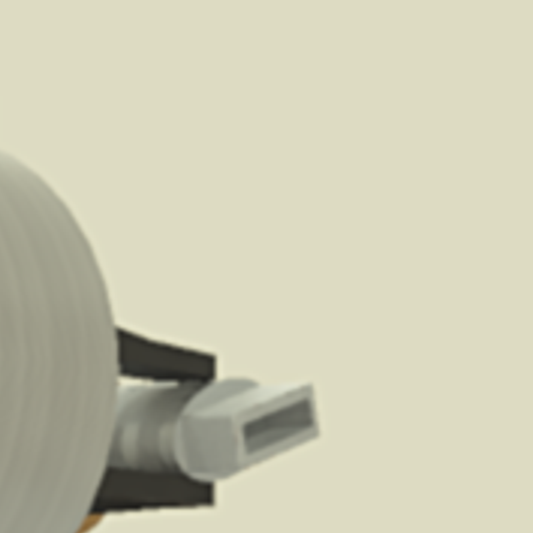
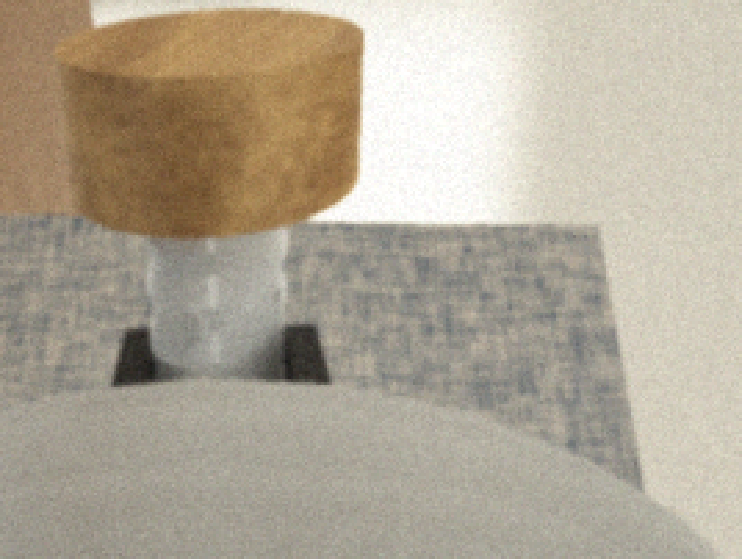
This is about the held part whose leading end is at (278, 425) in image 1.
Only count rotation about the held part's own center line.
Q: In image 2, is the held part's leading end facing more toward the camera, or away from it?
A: Away

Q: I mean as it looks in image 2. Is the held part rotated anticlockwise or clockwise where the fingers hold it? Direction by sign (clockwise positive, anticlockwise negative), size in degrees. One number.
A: 16
